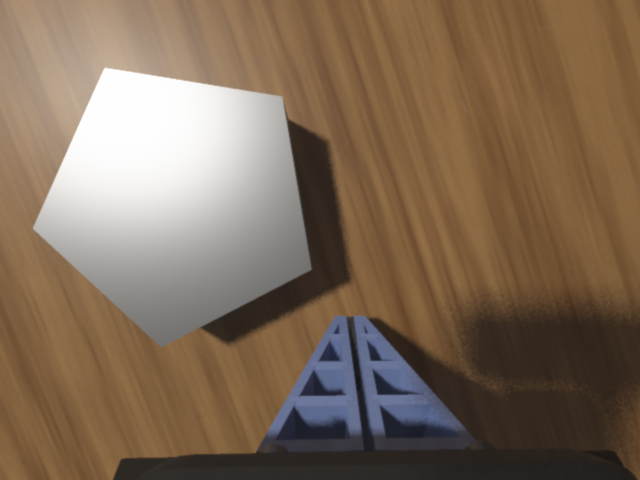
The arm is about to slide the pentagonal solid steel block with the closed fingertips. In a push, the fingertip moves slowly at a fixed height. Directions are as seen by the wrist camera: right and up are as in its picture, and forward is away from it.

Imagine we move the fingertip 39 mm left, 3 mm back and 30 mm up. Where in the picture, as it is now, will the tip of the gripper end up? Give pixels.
(213, 221)

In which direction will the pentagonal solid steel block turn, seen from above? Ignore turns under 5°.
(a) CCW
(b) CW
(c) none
c
